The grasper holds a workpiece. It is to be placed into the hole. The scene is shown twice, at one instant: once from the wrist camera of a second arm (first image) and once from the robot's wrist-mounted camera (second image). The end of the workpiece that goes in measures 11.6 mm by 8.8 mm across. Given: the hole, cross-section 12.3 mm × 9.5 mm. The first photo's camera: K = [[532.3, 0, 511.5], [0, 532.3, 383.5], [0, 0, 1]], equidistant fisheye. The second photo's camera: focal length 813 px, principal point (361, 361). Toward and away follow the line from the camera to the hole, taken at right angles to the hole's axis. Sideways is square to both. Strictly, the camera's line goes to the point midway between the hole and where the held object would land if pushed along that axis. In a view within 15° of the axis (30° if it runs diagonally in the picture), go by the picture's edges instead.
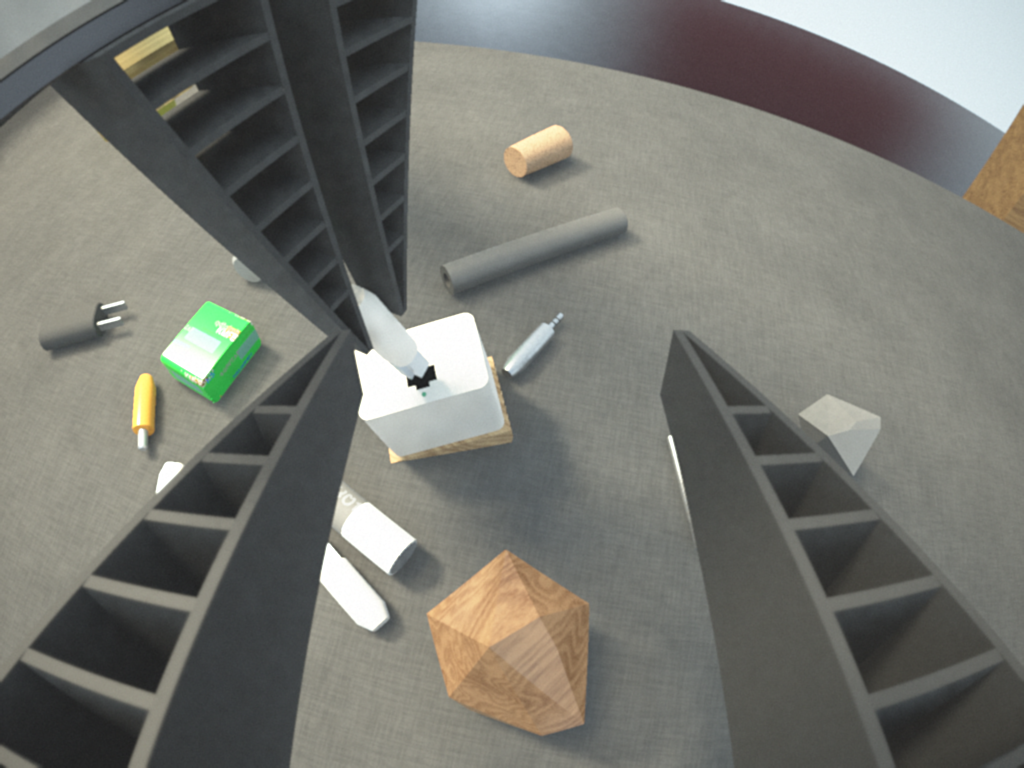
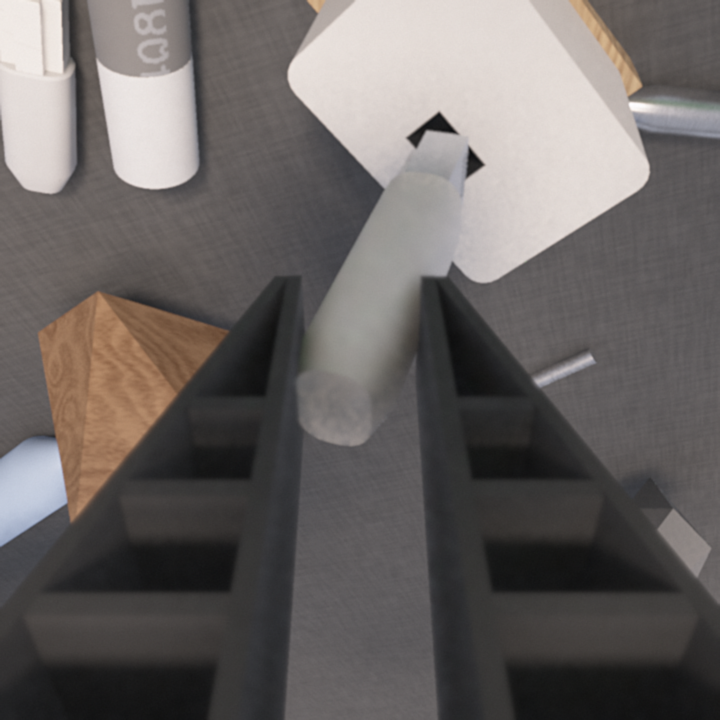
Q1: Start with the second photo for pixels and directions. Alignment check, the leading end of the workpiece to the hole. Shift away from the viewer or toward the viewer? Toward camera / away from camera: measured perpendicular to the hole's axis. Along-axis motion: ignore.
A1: Away
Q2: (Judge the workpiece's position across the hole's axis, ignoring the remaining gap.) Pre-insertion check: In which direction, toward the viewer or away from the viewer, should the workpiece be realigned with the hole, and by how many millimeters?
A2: Away from the viewer, 1 mm
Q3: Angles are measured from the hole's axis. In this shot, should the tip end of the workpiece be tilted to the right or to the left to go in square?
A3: It should be tilted to the left.
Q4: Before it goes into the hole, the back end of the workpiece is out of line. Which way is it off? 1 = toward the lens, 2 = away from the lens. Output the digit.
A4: 2
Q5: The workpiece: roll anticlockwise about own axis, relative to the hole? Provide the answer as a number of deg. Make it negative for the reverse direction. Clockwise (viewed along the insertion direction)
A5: -43
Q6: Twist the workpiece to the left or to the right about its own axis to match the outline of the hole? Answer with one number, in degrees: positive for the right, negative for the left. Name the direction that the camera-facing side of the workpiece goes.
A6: -43
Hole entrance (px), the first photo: (421, 375)
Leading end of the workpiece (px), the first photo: (413, 364)
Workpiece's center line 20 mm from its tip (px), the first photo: (393, 344)
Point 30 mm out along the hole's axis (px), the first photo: (396, 333)
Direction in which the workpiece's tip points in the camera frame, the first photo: [0.19, 0.32, 0.93]
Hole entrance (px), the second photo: (445, 151)
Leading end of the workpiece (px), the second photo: (445, 166)
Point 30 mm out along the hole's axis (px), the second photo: (435, 246)
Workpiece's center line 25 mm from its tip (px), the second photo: (405, 253)
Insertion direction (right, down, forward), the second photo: [0.13, -0.64, 0.76]
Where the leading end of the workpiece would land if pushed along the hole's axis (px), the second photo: (448, 146)
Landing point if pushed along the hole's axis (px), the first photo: (419, 374)
